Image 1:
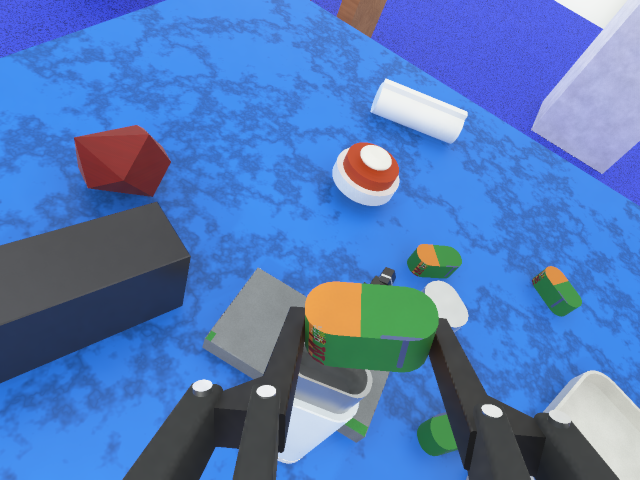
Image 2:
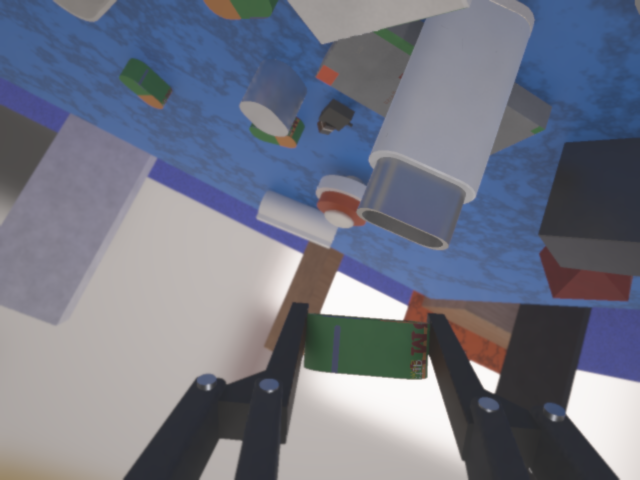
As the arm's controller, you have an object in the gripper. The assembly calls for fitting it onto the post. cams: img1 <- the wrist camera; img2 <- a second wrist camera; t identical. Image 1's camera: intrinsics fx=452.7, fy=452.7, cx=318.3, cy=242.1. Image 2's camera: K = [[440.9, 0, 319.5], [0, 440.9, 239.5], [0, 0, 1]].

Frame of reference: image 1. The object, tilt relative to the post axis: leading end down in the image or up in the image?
Down

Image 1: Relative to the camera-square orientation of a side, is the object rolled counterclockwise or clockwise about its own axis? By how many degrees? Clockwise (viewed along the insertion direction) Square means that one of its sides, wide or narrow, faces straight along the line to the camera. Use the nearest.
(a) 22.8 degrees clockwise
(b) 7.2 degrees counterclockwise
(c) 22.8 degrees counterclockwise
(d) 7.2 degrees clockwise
b

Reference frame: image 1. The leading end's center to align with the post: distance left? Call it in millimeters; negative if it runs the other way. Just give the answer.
0

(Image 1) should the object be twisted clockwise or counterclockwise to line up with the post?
clockwise

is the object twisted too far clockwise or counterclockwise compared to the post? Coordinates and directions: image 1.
counterclockwise

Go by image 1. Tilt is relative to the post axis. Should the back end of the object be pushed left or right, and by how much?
Right, 16.5°

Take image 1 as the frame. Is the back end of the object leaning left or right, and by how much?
Left, 16.5°

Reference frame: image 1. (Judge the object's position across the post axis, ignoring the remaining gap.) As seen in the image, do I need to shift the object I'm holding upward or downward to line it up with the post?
upward

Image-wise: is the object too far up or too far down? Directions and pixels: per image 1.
Too far down
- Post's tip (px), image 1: (331, 368)
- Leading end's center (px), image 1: (366, 342)
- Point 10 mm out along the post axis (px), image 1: (339, 359)
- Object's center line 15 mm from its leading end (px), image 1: (370, 314)
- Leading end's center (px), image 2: (367, 317)
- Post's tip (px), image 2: (401, 229)
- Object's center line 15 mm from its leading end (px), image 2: (365, 363)
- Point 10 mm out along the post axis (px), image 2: (392, 253)
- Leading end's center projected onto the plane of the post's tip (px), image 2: (402, 225)
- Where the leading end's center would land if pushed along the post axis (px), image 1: (331, 379)
